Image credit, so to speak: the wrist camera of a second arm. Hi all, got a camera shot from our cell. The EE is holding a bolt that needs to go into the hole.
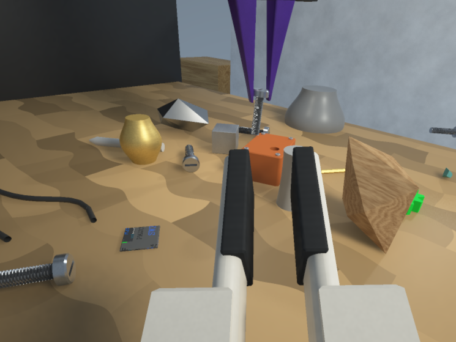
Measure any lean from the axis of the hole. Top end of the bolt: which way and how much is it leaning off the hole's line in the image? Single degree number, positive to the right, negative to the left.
4°
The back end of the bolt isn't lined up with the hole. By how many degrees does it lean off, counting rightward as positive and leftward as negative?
+4°
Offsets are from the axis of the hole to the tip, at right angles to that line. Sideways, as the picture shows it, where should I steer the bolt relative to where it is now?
Further right
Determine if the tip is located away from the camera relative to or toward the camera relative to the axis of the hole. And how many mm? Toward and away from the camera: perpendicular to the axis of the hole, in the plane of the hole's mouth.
Unclear from this view: probably between 32 mm away and 45 mm away. A closer look or another angle would help.
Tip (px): (254, 134)
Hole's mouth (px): (274, 148)
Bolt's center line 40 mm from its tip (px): (259, 98)
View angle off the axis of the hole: 69 degrees
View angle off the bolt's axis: 74 degrees
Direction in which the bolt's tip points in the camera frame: [-0.14, 0.86, 0.49]
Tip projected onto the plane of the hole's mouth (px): (254, 136)
